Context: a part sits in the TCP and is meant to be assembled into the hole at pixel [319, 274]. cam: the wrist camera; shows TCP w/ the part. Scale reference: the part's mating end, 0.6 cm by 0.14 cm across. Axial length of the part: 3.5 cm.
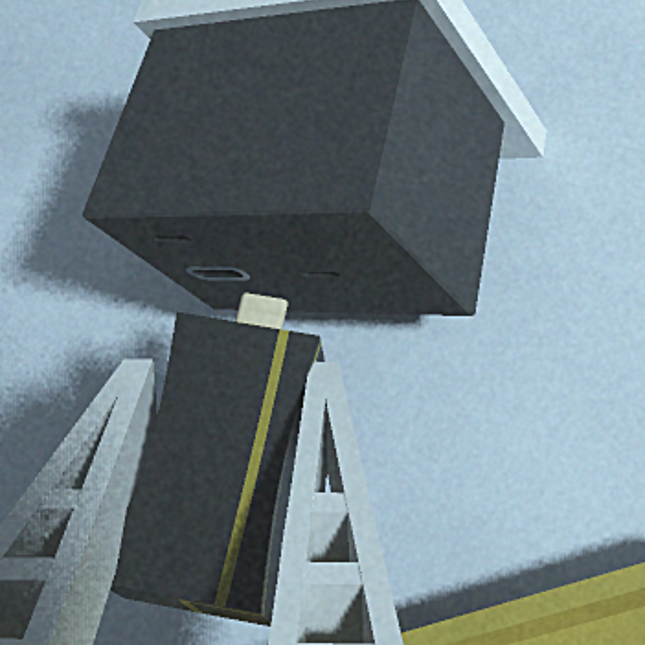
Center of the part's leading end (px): [265, 298]
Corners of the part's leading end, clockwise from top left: [242, 292], [287, 299], [288, 303], [243, 296]
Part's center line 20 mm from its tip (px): [224, 462]
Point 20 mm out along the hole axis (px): [283, 422]
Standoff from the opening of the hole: 7.6 mm
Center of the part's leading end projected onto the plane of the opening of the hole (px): [280, 242]
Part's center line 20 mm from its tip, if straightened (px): [220, 461]
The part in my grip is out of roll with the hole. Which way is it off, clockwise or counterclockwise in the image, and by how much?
Clockwise, by 25°.
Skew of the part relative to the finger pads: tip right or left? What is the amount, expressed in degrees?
9° right
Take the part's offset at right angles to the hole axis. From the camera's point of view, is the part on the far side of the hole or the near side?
The near side
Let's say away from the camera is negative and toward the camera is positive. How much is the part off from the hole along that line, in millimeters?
+8.2 mm
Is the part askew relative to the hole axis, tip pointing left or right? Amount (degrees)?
1° left
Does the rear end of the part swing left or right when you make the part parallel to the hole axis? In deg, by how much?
1° left
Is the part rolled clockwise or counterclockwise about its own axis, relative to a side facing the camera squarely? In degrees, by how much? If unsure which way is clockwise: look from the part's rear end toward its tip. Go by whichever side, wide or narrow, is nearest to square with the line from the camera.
11° counterclockwise
